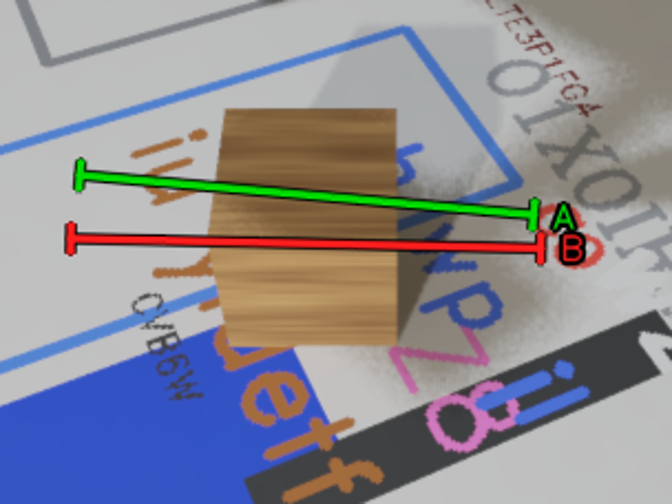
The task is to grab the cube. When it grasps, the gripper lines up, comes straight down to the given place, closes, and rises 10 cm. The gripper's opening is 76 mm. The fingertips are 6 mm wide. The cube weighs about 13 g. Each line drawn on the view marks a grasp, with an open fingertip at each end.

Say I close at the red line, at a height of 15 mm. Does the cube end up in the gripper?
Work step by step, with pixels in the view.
Open fingertips: (70, 238) and (540, 248)
Way in: clear.
The fingers overlap it by 12 mm from their tips.
Width at the pads: 27 mm
Once gripped, the pads press on it head-on.
Weight: about 13 g
Center of mass: (311, 228), 4 mm horizontally from the middle of where it's gripped
The pads can hold that.
Answer: Yes.
